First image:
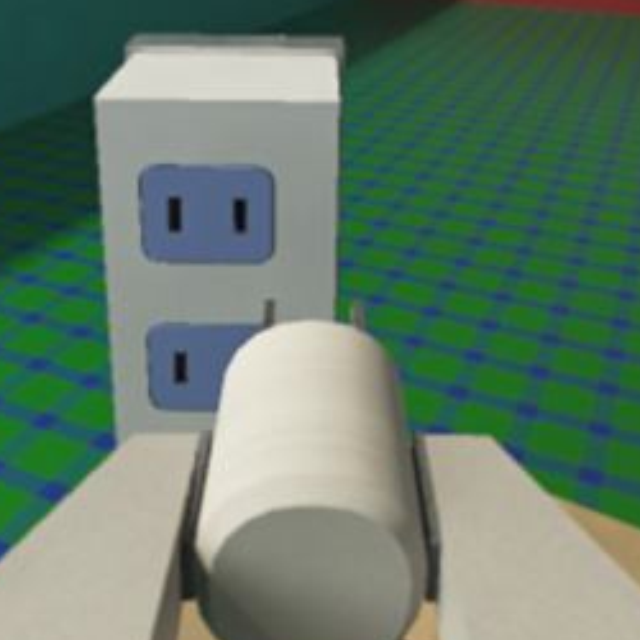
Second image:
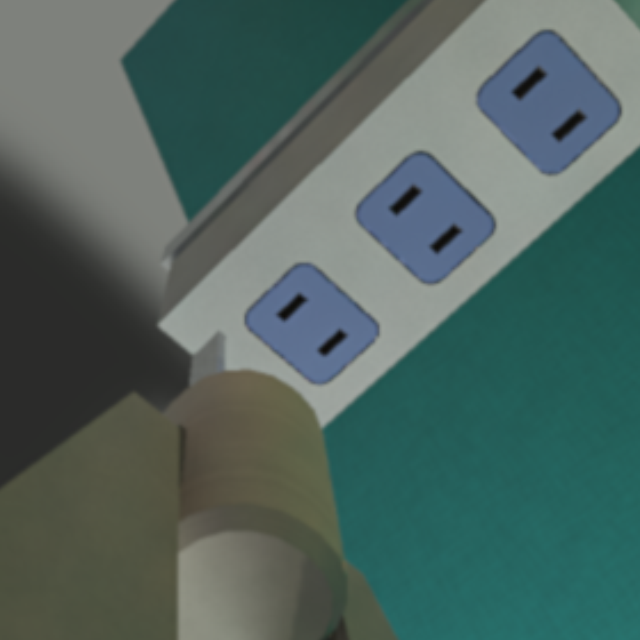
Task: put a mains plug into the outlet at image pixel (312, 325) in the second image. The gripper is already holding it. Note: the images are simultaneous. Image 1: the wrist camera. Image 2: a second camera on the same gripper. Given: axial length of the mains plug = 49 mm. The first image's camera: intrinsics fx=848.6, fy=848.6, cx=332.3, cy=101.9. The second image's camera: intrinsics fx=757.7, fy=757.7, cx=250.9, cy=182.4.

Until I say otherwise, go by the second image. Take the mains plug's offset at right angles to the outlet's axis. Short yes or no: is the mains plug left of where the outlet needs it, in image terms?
Yes

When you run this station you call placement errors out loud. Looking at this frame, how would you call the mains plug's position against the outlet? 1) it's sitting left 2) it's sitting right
1

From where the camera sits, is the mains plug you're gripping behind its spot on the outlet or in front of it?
In front
